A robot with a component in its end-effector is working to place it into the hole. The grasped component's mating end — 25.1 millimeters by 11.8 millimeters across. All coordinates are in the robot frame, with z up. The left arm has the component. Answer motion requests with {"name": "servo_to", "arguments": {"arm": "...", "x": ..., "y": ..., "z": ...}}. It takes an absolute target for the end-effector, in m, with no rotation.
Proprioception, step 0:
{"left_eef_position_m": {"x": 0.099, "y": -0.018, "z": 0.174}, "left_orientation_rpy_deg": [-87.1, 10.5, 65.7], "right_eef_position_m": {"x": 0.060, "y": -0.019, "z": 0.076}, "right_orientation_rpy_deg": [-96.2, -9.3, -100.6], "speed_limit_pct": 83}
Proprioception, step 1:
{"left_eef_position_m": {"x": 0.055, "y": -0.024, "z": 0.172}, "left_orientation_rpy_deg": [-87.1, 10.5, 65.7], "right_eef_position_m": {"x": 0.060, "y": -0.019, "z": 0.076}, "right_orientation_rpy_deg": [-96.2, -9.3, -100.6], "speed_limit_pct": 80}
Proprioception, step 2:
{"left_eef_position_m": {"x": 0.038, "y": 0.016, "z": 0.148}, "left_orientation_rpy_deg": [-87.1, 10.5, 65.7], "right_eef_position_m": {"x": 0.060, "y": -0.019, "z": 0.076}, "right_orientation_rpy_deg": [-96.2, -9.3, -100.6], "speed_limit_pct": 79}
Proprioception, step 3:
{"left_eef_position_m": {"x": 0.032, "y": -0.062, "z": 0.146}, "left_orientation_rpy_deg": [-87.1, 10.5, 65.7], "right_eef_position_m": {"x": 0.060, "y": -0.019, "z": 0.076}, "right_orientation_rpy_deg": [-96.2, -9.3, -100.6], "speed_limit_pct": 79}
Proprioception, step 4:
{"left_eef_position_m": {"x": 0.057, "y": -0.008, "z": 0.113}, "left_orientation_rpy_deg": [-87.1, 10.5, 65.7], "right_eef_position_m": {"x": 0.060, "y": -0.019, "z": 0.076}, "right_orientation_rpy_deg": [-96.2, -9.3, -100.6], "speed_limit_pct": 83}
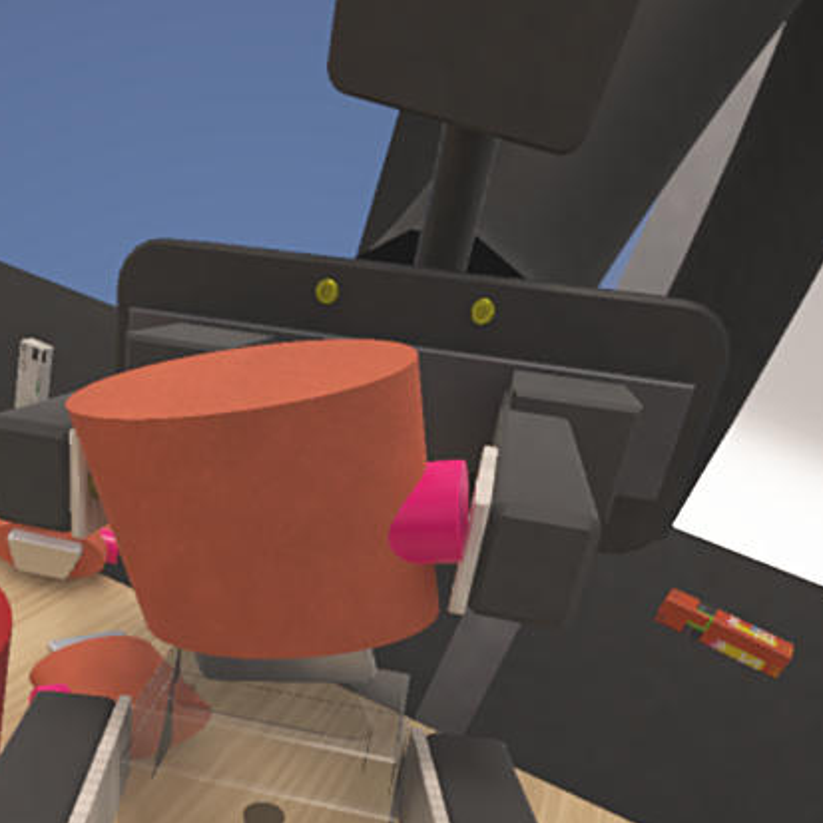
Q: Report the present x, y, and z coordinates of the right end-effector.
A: {"x": 0.060, "y": -0.019, "z": 0.076}
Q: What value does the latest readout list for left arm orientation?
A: [-87.1, 10.5, 65.7]
